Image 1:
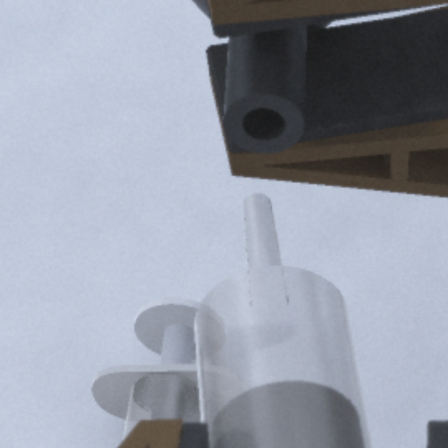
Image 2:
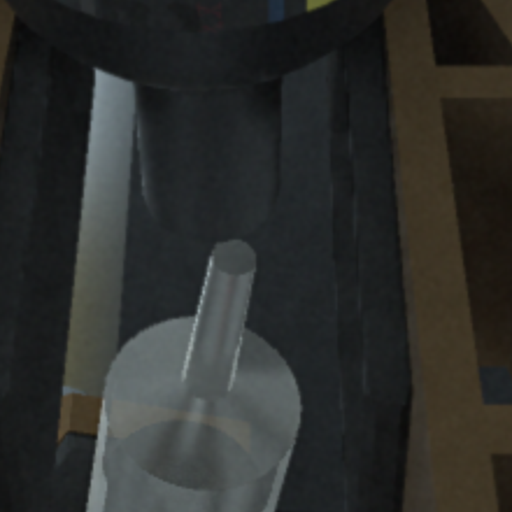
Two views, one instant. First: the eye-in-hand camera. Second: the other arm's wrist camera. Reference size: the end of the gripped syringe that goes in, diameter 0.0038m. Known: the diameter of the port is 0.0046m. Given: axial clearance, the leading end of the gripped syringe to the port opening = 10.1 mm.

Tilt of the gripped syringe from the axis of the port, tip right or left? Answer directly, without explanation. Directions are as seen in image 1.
left

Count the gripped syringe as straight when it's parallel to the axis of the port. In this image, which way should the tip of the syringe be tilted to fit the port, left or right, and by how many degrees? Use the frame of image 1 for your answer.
Right, 6.3 degrees

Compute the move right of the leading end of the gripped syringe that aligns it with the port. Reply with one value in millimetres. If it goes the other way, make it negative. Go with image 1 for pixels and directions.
0.4

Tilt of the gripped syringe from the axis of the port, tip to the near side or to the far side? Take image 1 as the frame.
far side

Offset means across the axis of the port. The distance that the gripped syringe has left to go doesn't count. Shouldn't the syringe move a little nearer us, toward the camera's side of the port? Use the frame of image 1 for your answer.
Yes

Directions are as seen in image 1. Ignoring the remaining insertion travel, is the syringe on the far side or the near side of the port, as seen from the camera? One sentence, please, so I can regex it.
It is on the far side.

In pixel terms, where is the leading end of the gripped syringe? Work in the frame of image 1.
x=256, y=204

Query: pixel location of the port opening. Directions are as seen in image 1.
x=263, y=124

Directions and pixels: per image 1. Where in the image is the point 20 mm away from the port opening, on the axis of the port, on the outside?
x=257, y=270

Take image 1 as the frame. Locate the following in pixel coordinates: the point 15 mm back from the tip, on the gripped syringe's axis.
x=269, y=304

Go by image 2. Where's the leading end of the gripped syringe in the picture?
x=234, y=256

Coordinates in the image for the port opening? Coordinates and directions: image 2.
x=211, y=183

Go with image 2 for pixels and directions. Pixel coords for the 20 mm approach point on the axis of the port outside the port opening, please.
x=216, y=332

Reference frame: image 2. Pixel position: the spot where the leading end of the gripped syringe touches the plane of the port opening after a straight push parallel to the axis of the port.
x=232, y=176

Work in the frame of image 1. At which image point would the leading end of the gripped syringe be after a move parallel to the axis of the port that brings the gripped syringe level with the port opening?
x=259, y=133
